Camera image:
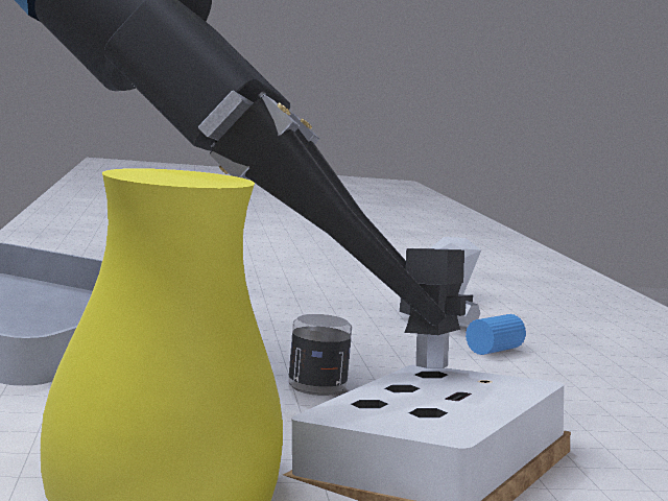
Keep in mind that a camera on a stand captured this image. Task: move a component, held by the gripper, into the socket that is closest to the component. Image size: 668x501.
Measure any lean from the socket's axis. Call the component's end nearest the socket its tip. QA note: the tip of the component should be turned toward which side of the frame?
Right

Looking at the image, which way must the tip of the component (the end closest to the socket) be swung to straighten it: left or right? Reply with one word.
right

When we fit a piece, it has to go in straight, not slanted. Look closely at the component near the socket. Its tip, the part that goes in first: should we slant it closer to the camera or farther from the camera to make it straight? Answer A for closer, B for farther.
B

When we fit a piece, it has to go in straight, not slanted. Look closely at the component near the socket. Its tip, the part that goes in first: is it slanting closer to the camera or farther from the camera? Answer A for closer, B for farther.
A

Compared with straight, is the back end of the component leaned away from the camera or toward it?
Away from the camera
